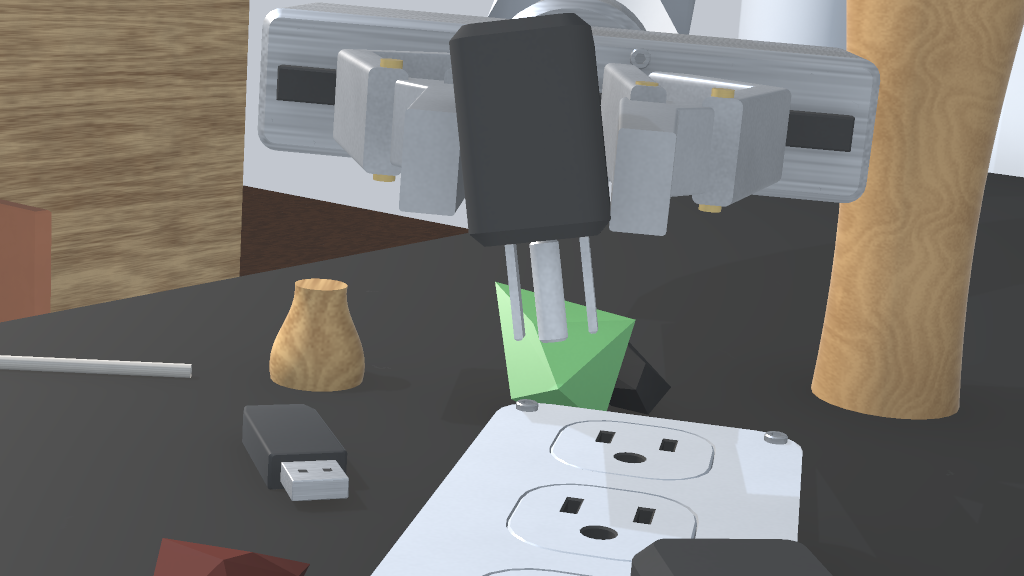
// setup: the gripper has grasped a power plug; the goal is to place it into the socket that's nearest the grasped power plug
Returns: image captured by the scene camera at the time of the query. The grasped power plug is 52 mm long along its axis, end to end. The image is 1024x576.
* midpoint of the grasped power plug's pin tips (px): (555, 338)
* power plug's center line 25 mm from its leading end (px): (540, 190)
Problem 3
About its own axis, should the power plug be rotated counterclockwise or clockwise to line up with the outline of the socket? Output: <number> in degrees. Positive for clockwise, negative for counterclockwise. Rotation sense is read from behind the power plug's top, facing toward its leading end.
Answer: 7
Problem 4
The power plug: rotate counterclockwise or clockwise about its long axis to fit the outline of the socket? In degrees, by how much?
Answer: 7 degrees clockwise
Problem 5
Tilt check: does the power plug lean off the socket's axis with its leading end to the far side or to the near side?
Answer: near side
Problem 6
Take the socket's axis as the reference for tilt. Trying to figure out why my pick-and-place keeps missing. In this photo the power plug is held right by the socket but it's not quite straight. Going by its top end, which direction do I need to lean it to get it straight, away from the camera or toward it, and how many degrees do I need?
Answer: Toward the camera, 9°
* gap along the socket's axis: 30 mm
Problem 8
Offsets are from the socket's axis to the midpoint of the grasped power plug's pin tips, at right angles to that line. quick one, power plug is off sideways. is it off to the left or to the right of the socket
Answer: to the left
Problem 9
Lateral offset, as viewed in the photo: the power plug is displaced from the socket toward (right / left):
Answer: Left
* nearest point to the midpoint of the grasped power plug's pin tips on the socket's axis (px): (619, 348)
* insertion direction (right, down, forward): [-0.07, 0.97, 0.21]
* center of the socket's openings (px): (603, 520)
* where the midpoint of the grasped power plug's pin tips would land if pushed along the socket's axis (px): (541, 508)
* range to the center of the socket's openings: 26.5 cm
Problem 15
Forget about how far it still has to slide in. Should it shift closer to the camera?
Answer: Yes
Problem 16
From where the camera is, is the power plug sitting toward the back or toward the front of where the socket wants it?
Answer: back
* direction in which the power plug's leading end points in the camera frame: [0.10, 0.99, 0.04]
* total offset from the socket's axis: 11 mm
